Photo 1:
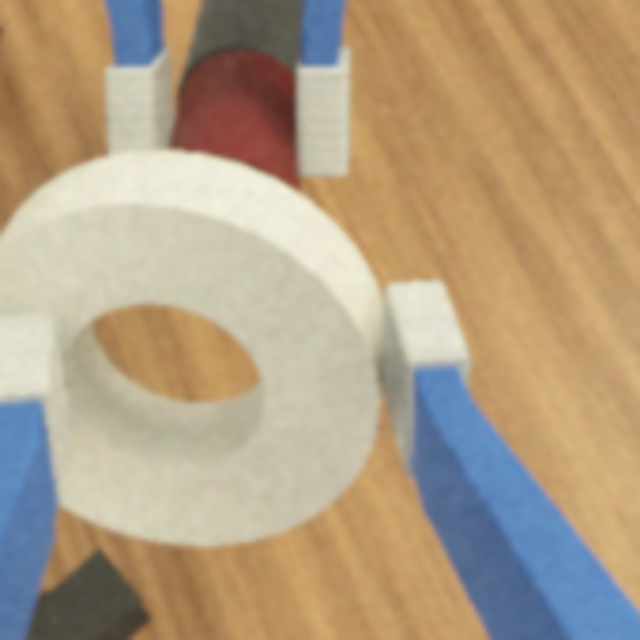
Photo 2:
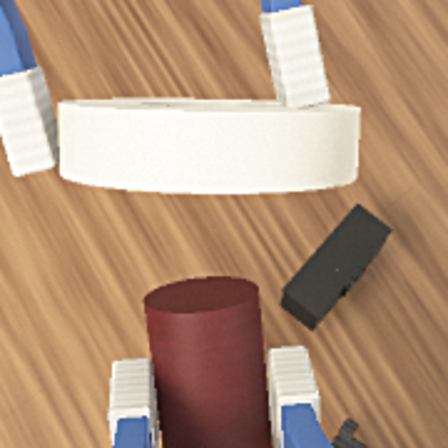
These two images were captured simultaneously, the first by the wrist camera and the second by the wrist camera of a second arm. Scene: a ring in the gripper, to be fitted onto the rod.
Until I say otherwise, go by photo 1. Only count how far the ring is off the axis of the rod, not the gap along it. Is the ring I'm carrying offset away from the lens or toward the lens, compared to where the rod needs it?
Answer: It's offset away from the lens.
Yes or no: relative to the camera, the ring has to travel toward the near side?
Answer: Yes
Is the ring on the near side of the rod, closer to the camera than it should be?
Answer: No
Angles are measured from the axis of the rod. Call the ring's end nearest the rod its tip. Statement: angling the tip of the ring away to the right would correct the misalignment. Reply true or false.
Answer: false
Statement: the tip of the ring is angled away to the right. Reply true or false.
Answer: true
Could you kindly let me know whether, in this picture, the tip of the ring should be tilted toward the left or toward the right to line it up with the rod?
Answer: The tip should be tilted toward the left.
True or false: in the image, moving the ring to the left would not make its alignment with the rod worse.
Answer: False
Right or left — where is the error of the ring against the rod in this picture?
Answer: Left
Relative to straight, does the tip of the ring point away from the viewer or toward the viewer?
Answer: toward
